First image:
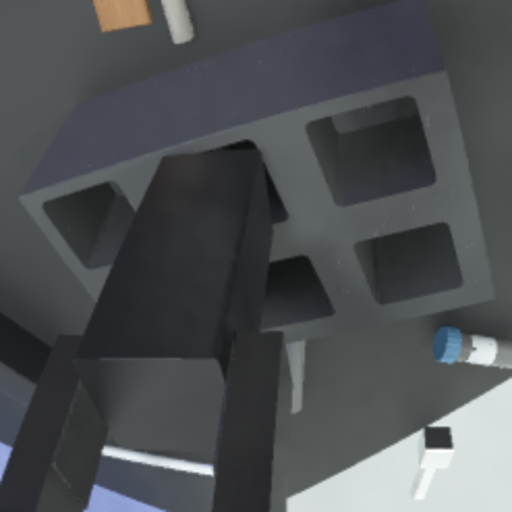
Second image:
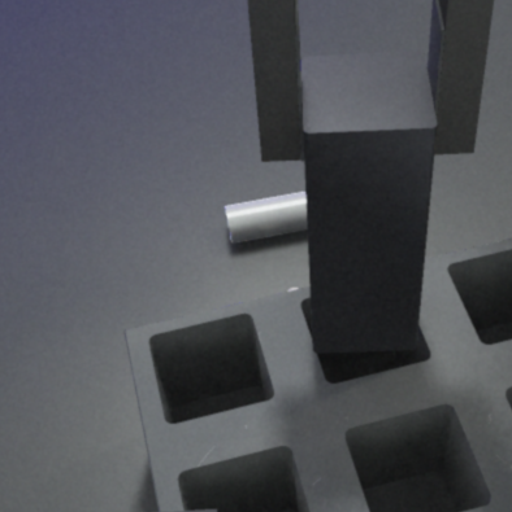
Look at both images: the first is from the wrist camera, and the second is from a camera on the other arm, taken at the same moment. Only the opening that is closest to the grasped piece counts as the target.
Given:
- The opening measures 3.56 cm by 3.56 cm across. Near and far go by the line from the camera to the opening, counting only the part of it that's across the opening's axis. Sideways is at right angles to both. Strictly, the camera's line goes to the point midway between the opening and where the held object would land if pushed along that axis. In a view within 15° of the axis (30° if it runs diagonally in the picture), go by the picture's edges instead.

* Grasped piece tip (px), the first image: (218, 196)
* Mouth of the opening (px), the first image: (224, 193)
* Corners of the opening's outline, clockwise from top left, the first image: (155, 166), (252, 137), (291, 220), (200, 242)
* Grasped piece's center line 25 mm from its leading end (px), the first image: (205, 242)
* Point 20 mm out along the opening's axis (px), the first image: (215, 233)
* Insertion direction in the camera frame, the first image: [-0.05, -0.64, 0.77]
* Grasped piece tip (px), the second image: (361, 312)
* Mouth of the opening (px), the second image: (364, 328)
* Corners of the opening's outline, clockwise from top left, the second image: (298, 300), (398, 276), (433, 359), (327, 385)
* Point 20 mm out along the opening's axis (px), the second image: (365, 292)
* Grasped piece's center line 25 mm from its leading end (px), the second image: (362, 259)
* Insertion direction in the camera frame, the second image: [0.05, 0.57, 0.82]
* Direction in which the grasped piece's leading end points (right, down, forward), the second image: [0.04, 0.65, 0.76]
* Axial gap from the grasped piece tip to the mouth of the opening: 5.2 mm
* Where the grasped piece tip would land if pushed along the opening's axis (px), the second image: (361, 321)
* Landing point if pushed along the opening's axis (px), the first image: (220, 186)

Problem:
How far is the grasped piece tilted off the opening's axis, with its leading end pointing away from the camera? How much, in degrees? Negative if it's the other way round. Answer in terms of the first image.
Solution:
5

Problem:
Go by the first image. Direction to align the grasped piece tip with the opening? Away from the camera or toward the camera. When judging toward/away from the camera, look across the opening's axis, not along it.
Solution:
Away

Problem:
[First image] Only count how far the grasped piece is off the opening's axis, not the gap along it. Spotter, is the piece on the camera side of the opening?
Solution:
Yes

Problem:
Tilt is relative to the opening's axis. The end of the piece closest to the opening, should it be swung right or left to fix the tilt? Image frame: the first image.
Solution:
It should be swung left.

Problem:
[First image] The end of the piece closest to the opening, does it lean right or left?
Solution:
It leans right.

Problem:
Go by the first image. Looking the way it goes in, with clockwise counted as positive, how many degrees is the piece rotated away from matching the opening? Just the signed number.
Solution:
+14

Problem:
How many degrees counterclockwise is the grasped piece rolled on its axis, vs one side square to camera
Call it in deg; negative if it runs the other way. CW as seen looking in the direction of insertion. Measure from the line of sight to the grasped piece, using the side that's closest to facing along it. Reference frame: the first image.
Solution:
24

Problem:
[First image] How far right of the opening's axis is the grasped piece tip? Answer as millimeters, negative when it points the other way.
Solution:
-1.7
